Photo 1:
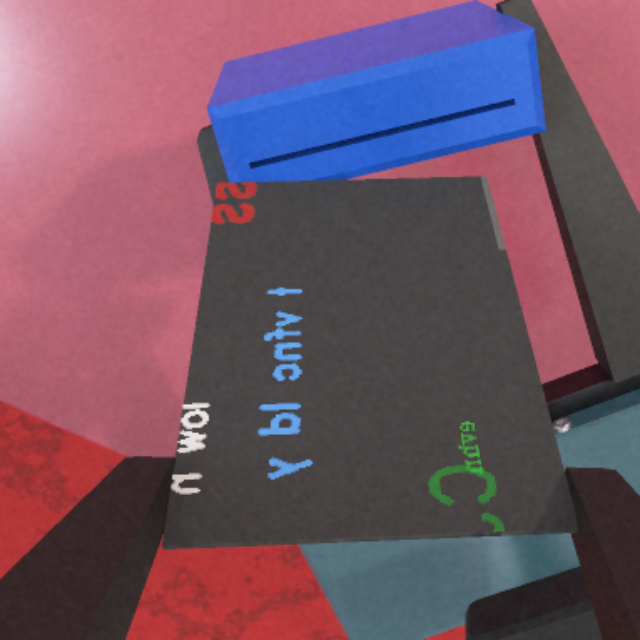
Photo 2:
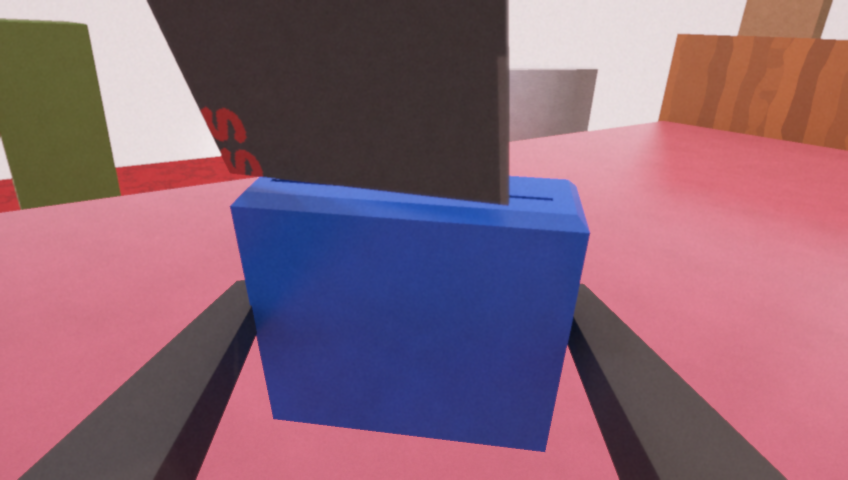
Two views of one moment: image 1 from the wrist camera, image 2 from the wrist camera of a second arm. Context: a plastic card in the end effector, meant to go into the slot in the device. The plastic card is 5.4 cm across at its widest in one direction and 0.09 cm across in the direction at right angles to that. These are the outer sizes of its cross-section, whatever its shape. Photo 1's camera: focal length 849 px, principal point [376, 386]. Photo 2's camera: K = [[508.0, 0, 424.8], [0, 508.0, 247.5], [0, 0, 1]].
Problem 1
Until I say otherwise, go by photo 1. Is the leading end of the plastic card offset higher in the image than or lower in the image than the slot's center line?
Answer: Lower
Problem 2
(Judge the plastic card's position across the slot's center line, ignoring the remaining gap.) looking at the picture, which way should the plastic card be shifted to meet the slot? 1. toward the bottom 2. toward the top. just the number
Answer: 2
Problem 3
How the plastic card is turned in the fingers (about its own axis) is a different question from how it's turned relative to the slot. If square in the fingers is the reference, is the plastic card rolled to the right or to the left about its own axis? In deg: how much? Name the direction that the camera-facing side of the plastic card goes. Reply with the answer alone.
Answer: 1° left
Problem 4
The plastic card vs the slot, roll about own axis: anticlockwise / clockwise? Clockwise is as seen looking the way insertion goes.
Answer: Clockwise
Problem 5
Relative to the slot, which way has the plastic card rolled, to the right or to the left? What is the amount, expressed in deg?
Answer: 11° right
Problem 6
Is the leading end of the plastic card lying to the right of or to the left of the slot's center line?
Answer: Left
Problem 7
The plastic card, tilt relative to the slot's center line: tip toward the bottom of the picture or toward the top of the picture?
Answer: Up
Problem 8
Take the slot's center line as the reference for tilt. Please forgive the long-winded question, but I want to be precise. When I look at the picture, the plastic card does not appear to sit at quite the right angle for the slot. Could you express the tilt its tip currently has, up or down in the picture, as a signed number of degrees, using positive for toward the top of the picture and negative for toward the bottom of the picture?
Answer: +16°
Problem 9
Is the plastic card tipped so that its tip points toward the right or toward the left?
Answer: Its tip points toward the right.
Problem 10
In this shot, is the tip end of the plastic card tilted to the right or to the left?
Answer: It's tilted to the right.
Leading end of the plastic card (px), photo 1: [352, 180]
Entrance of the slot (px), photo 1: [381, 133]
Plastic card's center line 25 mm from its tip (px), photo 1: [356, 256]
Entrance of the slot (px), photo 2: [407, 189]
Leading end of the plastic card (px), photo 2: [357, 187]
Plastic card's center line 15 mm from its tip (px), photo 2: [337, 112]
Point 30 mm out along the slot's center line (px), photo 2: [406, 17]
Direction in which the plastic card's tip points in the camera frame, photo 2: [0.12, 0.70, 0.70]
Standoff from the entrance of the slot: 3 mm
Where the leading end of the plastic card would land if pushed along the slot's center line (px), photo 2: [358, 202]
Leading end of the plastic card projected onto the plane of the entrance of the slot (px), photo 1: [351, 176]
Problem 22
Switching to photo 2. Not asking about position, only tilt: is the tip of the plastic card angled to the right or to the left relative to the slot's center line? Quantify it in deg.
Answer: 9° right
